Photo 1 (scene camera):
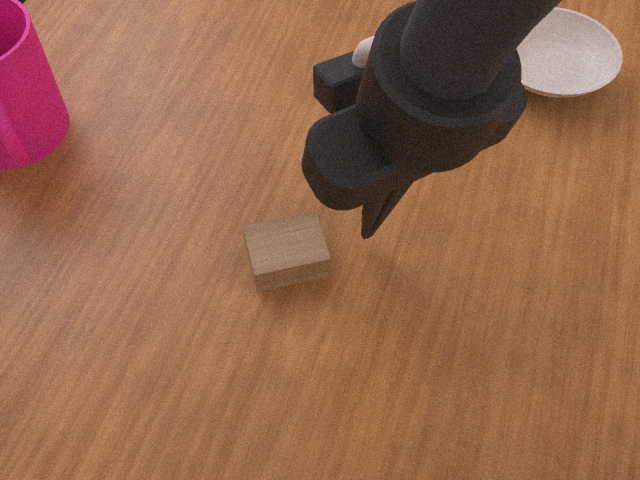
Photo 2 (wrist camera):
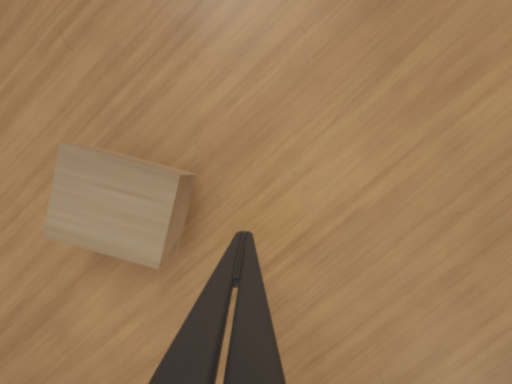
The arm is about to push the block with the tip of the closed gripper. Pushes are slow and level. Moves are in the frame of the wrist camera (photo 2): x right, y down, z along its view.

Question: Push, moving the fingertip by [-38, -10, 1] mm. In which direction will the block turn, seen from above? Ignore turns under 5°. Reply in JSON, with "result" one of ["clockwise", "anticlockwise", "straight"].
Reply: {"result": "straight"}

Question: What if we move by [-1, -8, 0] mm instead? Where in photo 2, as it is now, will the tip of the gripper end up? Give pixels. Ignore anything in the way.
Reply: [242, 217]

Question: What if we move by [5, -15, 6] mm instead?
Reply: [255, 203]
